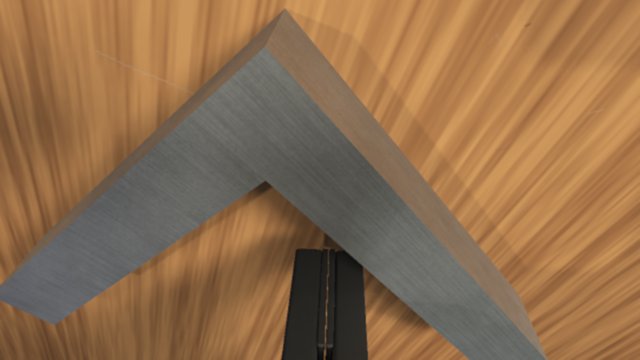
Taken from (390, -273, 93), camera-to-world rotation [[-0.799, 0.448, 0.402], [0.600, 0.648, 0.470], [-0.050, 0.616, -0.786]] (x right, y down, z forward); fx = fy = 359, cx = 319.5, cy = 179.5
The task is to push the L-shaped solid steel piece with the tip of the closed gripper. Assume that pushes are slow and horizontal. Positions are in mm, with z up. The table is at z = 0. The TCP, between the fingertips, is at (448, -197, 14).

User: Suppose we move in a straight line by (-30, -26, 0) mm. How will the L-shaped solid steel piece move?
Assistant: It slides, and turns counterclockwise by about 20° (seen from above).

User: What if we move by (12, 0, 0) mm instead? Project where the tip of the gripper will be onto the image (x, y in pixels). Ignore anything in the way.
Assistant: (301, 271)

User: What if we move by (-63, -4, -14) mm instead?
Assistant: (496, 138)

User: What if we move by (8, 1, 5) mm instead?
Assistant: (310, 279)

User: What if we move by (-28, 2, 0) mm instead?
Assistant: (406, 229)
